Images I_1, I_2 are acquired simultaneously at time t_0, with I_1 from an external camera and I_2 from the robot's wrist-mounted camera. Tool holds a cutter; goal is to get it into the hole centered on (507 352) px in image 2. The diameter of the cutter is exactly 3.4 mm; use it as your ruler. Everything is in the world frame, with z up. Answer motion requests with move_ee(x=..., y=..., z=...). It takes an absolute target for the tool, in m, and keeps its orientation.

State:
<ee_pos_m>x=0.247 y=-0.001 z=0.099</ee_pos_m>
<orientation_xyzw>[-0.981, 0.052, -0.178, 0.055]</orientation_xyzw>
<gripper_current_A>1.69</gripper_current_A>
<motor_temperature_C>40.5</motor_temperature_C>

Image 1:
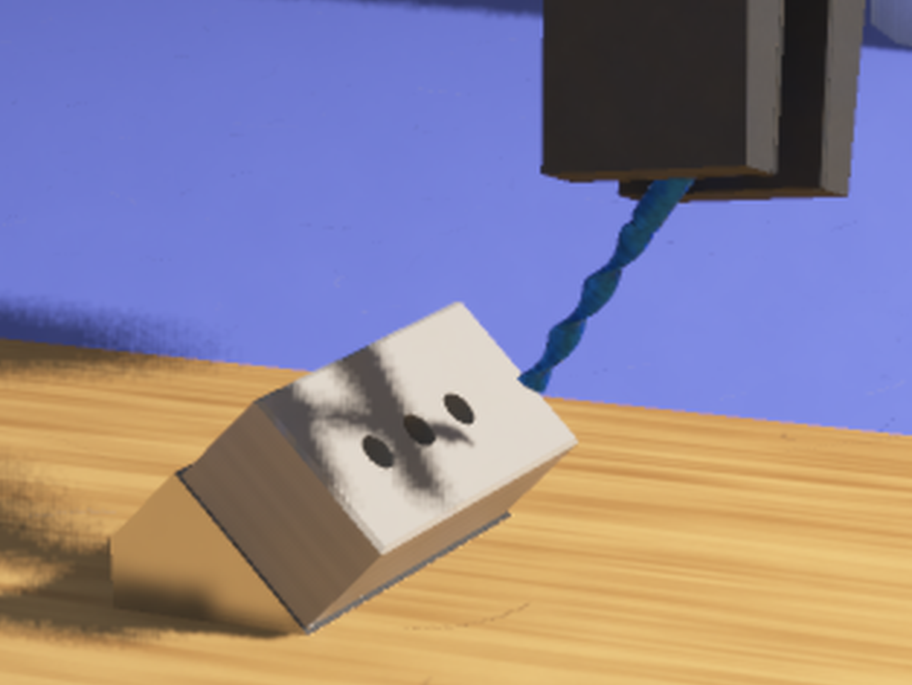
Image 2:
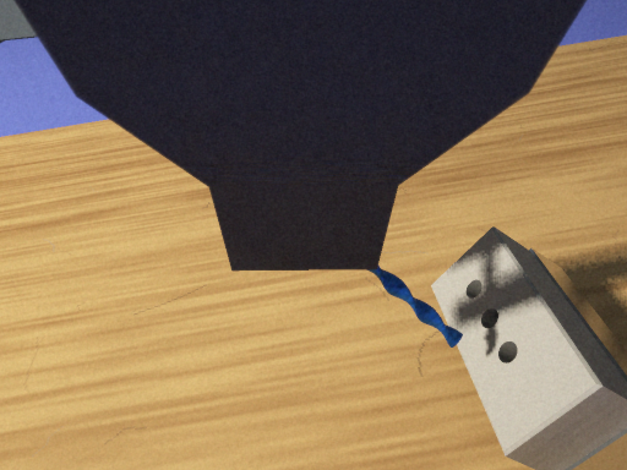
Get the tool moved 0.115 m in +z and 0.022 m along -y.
move_ee(x=0.247, y=-0.023, z=0.214)
